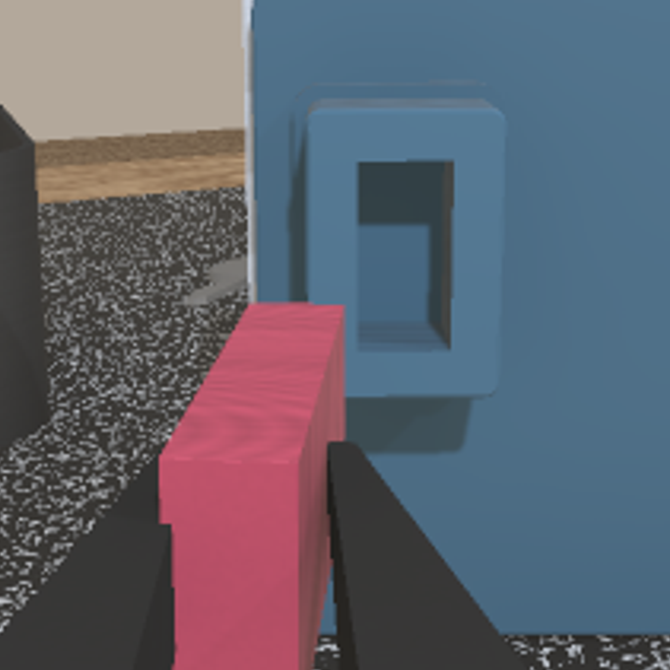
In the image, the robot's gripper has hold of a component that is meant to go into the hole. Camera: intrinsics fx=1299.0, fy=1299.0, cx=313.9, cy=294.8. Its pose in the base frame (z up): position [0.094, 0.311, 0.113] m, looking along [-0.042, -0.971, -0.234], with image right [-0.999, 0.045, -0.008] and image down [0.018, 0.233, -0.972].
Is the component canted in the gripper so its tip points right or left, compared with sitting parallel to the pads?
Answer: Right

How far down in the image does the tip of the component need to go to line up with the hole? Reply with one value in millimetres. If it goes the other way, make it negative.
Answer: -12.6

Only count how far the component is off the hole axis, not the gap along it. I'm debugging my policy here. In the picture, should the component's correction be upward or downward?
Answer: Upward

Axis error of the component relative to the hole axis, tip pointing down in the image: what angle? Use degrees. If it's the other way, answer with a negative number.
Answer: 0

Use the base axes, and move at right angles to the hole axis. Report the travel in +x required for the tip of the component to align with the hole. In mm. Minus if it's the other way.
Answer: -13.4

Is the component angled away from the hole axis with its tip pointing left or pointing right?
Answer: Right

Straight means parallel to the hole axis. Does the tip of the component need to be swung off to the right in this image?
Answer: No.

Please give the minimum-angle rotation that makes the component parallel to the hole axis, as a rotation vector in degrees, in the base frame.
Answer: [0, 0, 5]

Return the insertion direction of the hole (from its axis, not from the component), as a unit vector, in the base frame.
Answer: [-0.06, -1.00, 0.00]
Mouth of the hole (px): [404, 258]
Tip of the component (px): [297, 402]
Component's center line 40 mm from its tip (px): [248, 549]
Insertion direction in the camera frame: [0.01, -0.23, 0.97]
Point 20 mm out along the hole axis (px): [414, 294]
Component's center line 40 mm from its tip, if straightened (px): [285, 549]
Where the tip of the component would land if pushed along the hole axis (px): [301, 351]
